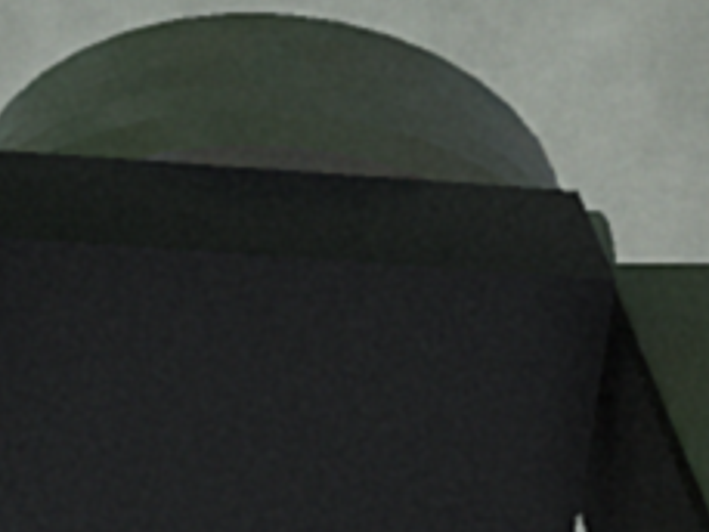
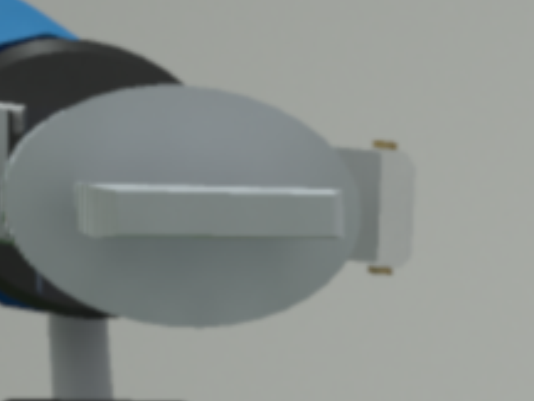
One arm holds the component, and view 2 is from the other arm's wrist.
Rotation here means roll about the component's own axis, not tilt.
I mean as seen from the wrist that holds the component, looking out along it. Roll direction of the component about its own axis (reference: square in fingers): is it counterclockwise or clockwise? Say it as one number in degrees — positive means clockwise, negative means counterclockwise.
4
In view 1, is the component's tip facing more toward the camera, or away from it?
away
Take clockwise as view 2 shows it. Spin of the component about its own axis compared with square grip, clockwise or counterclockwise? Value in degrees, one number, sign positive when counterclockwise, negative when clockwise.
4
